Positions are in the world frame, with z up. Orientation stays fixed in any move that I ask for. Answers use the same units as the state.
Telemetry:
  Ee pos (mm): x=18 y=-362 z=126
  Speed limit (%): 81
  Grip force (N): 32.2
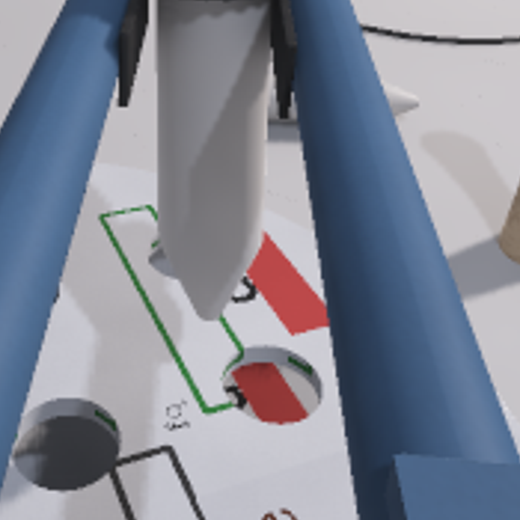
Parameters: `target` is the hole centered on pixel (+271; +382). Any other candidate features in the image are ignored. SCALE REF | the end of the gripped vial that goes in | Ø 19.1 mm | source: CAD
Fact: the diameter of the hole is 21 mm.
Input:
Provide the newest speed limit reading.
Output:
81%

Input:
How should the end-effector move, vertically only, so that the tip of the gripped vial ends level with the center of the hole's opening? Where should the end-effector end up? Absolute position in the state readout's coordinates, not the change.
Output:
x=18 y=-362 z=103

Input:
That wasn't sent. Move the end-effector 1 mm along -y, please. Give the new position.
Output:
x=18 y=-363 z=126
